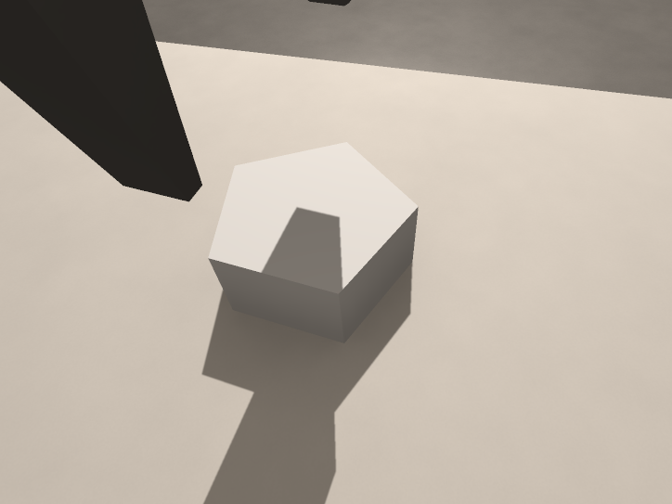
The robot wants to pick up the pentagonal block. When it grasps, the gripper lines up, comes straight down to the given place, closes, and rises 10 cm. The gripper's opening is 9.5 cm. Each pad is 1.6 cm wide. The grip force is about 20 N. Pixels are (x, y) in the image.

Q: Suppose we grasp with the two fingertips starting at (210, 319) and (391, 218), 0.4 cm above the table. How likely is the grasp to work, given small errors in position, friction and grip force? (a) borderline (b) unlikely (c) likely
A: c
